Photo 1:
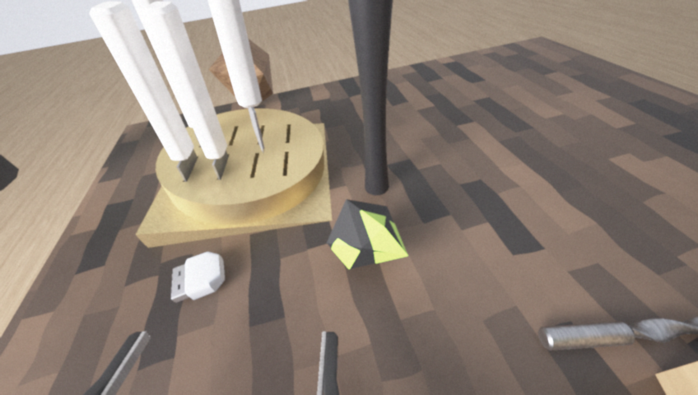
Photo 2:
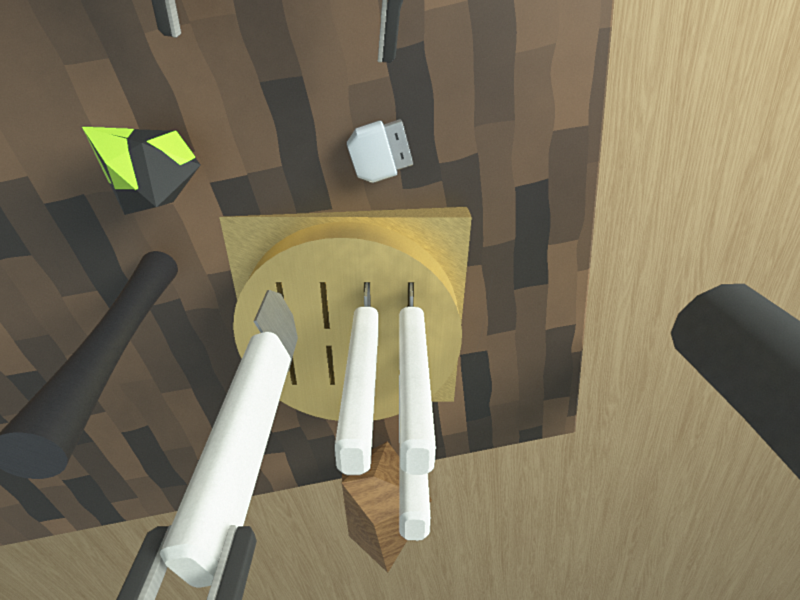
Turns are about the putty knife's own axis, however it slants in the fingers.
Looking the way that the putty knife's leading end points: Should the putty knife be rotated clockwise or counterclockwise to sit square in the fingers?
clockwise
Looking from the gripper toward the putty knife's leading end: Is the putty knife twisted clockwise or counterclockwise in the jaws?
counterclockwise
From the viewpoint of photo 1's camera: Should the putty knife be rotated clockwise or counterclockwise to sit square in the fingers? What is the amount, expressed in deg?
clockwise, 19°
